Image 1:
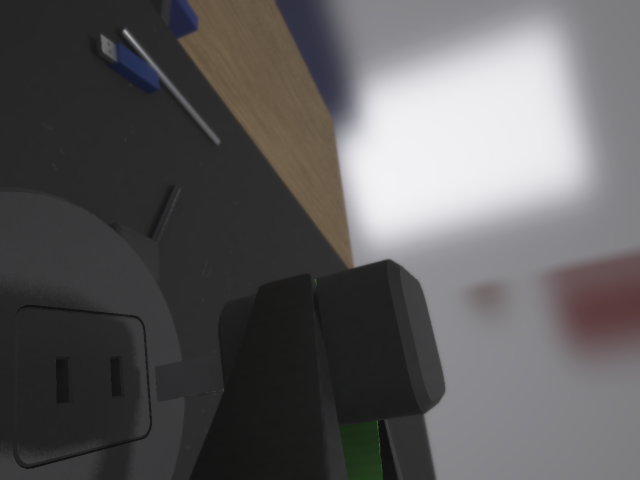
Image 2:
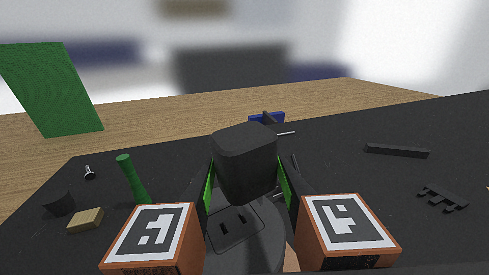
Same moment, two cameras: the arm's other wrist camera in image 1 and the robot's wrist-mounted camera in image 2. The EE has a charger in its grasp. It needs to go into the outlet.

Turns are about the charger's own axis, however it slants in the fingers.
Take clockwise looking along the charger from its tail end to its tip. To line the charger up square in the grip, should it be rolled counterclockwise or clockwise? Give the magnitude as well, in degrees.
clockwise, 27 deg
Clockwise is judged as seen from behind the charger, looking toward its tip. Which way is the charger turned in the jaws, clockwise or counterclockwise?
counterclockwise
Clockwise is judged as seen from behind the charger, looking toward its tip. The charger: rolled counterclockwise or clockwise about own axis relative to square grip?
counterclockwise
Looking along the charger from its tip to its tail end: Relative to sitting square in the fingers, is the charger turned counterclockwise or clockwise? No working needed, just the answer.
clockwise
